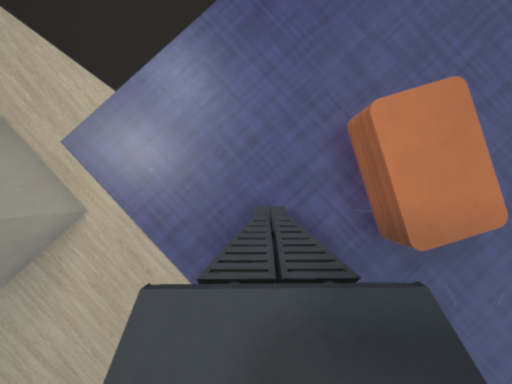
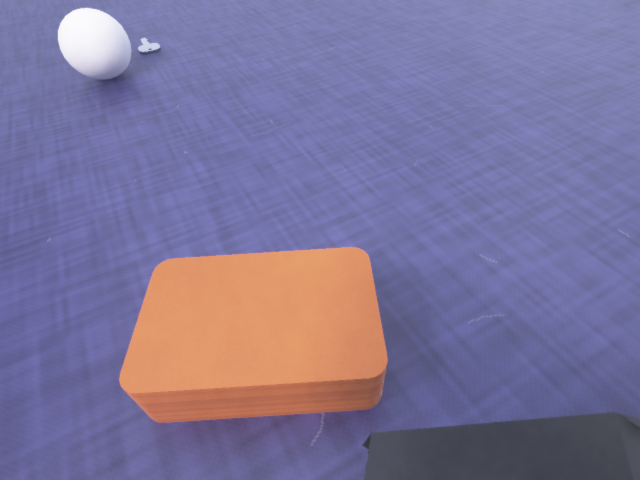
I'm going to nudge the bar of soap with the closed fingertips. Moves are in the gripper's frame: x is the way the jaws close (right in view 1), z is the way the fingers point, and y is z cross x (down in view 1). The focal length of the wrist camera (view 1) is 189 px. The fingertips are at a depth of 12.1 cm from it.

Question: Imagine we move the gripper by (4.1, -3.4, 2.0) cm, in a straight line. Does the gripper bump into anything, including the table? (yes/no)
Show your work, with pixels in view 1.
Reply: Path of the gripper's tip: (269, 209) to (341, 146)
Height above the table: 1.3 cm to 2.3 cm
Nothing is in the way.
Answer: no
